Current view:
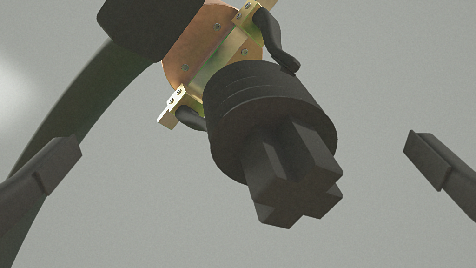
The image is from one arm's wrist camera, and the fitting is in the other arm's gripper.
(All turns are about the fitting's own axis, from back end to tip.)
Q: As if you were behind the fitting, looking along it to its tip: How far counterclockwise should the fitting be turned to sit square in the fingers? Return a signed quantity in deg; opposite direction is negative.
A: 13

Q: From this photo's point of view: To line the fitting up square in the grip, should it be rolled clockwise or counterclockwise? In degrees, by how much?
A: Clockwise, 13°
